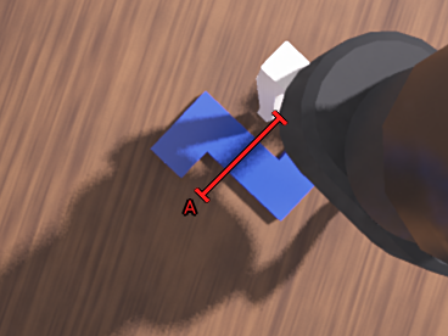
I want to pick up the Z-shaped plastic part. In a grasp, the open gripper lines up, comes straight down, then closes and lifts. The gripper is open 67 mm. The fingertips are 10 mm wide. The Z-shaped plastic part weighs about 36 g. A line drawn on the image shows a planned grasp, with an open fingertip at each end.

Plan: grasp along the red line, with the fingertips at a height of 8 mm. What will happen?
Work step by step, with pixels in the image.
Open fingertips: (202, 195) and (279, 117)
Way in: clear.
The fingers overlap it by 4 mm from their tips.
Width at the pads: 25 mm
Once gripped, the pads press on it head-on.
Weight: about 36 g
Center of mass: (241, 155), 0 mm horizontally from the middle of where it's gripped
The pads can hold that.
Answer: It's held firmly, and lifts cleanly.
